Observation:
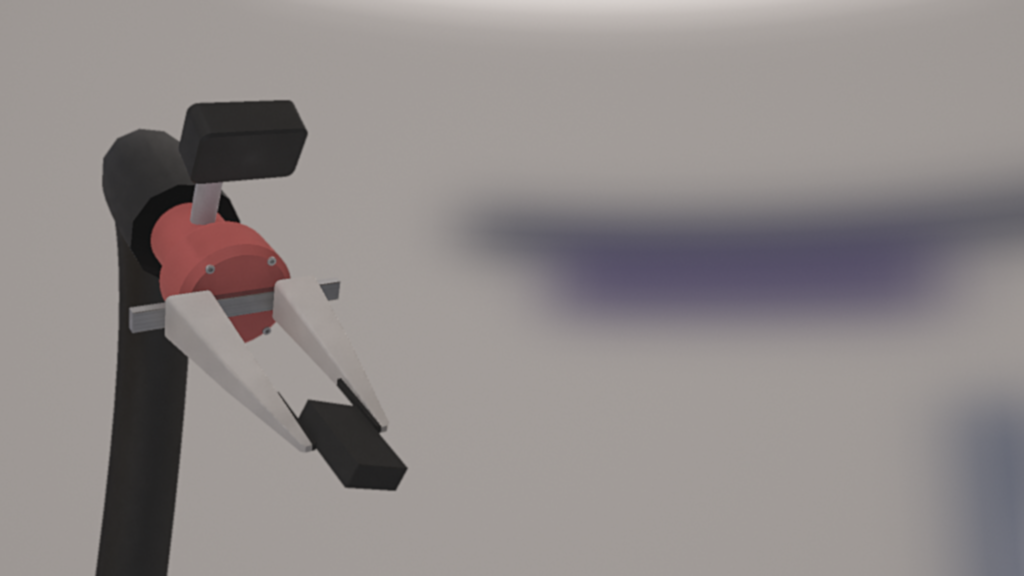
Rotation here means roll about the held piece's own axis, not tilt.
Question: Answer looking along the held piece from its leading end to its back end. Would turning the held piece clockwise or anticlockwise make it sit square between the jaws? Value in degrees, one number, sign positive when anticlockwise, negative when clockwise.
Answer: 23

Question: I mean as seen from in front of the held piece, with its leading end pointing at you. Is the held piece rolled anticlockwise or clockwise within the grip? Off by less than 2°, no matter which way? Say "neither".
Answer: Clockwise

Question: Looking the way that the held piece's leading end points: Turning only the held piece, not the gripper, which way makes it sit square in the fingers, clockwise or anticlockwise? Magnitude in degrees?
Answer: 23° clockwise

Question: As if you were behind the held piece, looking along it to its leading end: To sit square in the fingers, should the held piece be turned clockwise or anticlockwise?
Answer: Clockwise
